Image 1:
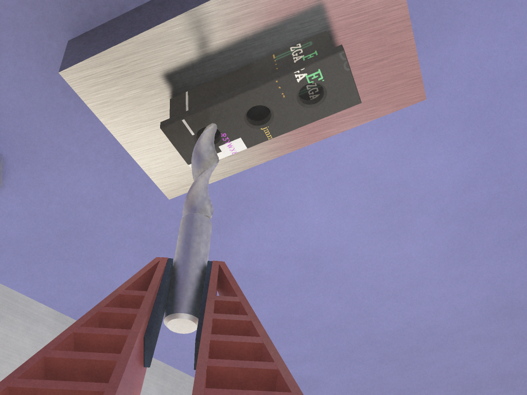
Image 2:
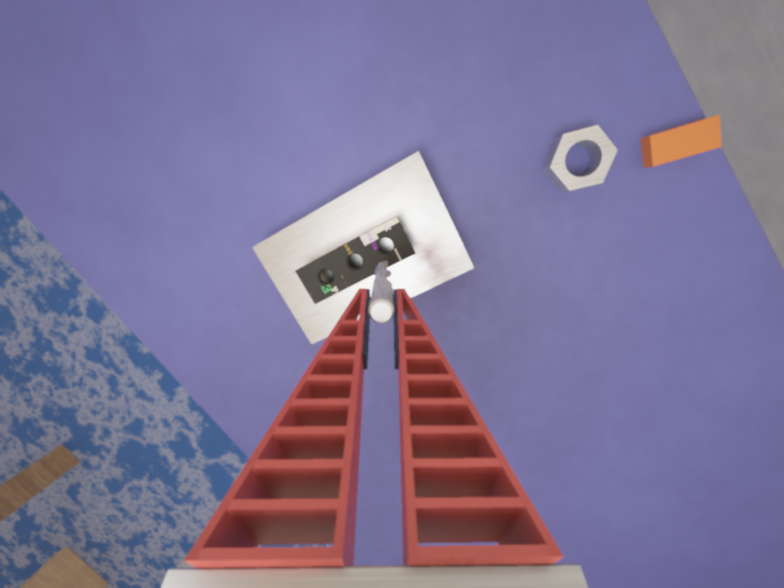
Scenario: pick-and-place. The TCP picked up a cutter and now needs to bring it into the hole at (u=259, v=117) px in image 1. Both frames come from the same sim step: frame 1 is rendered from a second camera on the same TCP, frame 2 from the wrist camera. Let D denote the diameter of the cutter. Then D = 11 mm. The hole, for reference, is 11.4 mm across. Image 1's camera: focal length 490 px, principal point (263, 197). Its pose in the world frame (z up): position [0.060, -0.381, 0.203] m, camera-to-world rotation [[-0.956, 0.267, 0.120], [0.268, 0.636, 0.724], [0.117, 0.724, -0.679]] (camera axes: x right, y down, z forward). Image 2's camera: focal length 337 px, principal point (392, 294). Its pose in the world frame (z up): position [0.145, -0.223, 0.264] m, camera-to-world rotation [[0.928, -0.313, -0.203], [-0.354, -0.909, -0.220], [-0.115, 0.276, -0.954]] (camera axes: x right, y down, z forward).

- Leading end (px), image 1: (209, 132)
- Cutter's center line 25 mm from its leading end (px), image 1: (203, 173)
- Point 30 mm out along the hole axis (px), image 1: (267, 162)
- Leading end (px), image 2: (383, 267)
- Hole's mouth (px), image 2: (354, 261)
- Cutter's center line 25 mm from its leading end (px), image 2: (383, 276)
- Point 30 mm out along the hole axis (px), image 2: (344, 270)
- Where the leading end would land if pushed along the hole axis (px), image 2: (385, 264)
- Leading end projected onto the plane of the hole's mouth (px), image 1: (208, 114)

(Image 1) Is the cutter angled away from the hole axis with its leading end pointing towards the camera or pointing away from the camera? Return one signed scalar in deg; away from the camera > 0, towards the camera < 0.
1.3

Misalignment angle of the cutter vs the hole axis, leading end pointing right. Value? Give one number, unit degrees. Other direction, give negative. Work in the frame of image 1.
7.3

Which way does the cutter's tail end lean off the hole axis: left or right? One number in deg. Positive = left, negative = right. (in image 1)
7.3

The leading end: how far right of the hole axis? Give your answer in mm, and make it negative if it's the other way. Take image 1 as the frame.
-22.2

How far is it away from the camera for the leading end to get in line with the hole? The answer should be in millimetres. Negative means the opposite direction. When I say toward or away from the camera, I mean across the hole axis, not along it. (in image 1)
4.7
